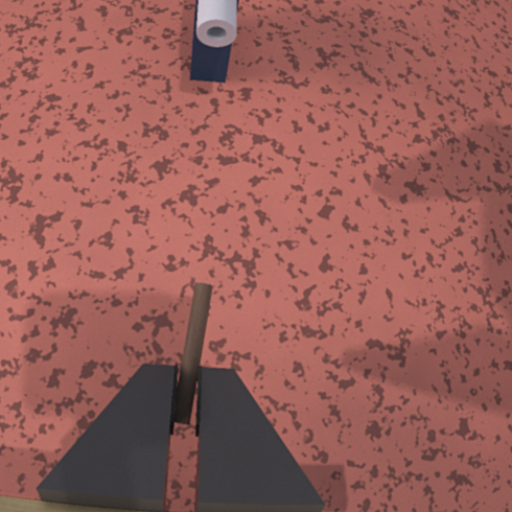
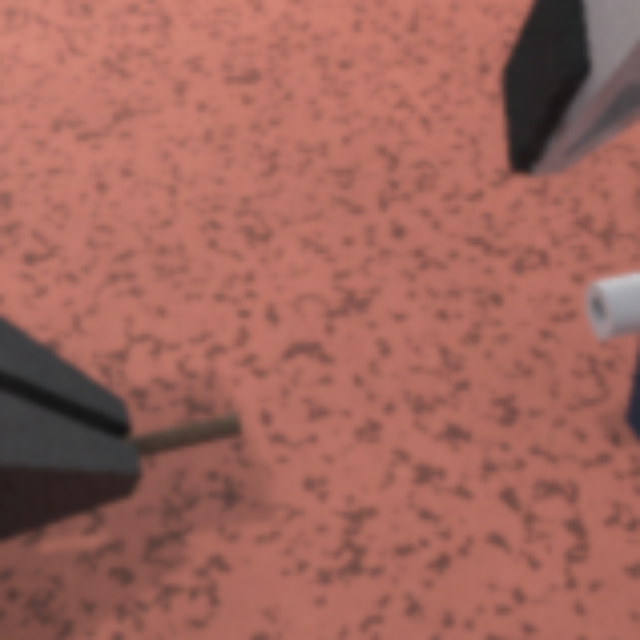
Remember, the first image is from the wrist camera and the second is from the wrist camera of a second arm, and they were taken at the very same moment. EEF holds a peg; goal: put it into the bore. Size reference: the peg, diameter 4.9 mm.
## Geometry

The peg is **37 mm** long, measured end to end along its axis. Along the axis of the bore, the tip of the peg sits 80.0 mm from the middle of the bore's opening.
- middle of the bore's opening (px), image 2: (598, 311)
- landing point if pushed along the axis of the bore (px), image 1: (214, 55)
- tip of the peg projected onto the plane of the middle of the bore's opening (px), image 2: (592, 348)
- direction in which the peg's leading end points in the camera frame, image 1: [0.17, -0.97, 0.18]
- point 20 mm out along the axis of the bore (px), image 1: (214, 80)
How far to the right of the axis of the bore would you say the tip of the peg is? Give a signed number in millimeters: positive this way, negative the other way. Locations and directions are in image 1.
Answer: -1
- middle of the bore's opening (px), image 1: (216, 33)
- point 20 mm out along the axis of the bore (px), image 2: (512, 329)
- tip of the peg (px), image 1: (203, 284)
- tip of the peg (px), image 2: (240, 423)
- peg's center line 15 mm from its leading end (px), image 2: (169, 439)
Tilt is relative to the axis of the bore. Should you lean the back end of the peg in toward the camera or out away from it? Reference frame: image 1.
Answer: toward
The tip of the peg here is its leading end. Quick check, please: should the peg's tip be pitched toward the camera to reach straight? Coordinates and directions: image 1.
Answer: No
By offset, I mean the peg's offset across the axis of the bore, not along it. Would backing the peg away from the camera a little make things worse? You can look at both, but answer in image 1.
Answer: Yes
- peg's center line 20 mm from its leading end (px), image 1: (191, 359)
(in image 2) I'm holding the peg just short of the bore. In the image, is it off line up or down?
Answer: down
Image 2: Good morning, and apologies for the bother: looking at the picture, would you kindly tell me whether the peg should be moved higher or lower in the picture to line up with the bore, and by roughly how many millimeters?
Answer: Higher, by 8 mm
